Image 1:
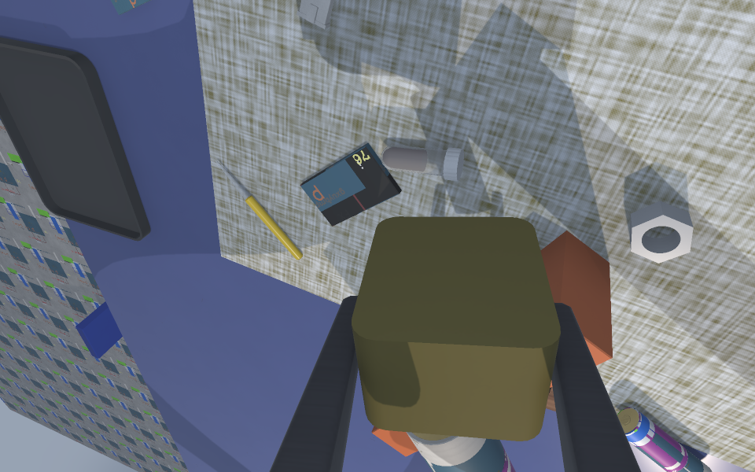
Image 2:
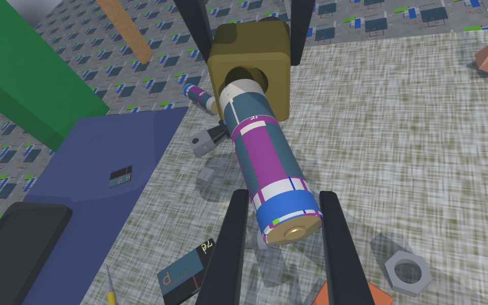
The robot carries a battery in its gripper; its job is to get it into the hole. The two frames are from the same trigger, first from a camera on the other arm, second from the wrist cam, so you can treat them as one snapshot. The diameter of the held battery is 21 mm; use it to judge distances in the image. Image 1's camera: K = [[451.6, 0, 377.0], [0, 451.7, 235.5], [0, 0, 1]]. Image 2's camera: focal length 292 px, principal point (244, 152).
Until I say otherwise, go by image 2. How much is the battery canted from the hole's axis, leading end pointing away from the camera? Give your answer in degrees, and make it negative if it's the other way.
4

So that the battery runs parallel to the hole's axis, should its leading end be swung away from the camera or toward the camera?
toward

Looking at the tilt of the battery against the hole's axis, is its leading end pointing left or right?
left

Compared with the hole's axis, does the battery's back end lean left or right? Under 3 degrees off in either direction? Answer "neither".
right
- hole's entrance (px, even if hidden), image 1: (445, 383)
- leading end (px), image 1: (437, 406)
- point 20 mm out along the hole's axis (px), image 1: (445, 431)
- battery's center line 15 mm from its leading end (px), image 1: (456, 438)
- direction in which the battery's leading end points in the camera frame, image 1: [-0.41, -0.78, -0.47]
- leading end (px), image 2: (241, 97)
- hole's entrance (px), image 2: (246, 83)
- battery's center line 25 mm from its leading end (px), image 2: (255, 134)
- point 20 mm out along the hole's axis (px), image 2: (242, 112)
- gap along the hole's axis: 9.5 mm
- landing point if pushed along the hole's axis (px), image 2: (242, 84)
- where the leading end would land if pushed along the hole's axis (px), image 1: (437, 382)
